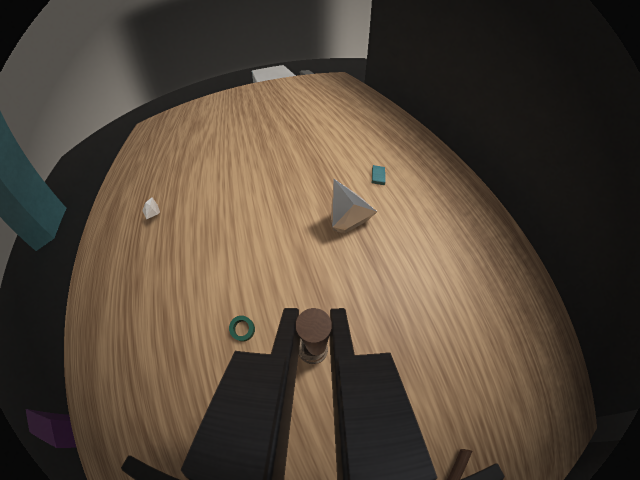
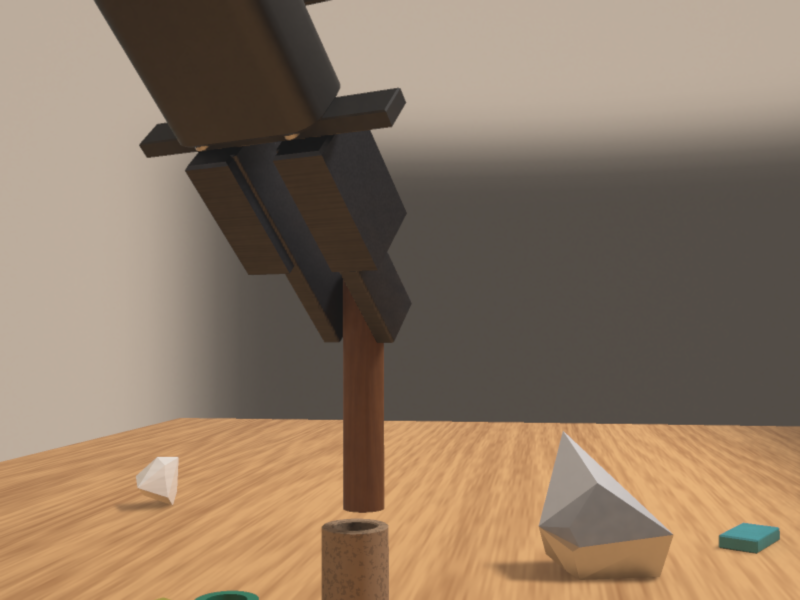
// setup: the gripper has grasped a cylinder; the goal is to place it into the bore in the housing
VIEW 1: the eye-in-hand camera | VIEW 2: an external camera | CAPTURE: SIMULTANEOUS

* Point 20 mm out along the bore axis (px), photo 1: [310, 343]
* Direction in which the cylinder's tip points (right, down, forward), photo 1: [0.00, 0.55, 0.84]
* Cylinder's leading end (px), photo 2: [363, 508]
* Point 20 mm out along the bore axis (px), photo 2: [355, 470]
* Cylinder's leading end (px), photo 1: [316, 346]
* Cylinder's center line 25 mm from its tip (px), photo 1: [316, 342]
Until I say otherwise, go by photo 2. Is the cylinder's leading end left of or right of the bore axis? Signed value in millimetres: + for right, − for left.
3
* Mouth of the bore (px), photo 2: [355, 525]
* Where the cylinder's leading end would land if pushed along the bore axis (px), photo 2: [363, 527]
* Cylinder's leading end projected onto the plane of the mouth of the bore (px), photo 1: [316, 346]
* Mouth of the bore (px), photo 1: [311, 346]
